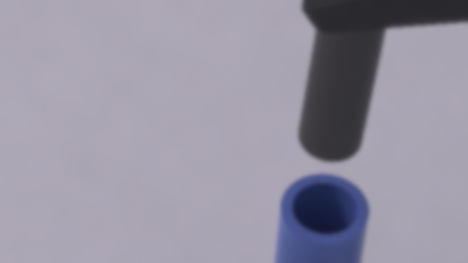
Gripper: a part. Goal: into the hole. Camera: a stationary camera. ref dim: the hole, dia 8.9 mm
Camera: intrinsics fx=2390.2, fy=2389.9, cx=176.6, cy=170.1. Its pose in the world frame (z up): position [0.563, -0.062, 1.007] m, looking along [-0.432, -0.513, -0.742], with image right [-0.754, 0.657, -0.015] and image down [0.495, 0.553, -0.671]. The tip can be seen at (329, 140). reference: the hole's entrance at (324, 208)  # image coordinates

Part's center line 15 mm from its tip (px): (343, 68)
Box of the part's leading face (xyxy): [303, 119, 355, 161]
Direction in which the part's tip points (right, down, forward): [-0.06, 0.59, 0.80]
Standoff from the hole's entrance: 14.1 mm
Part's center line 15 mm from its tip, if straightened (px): (339, 63)
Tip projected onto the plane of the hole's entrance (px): (320, 207)

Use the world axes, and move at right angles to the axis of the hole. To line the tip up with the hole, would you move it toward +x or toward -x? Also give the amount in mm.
0.3 mm -x

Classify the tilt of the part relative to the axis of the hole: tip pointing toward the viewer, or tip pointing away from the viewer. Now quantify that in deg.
2° away

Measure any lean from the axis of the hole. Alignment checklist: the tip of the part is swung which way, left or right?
left

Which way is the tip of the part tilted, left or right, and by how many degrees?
Left, 2 degrees

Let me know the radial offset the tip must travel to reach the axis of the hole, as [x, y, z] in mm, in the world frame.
[-0.3, 0.5, 0.0]

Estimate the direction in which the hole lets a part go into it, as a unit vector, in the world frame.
[0.00, -0.08, -1.00]

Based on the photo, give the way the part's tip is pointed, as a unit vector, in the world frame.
[-0.01, -0.13, -0.99]
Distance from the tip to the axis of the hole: 0.6 mm
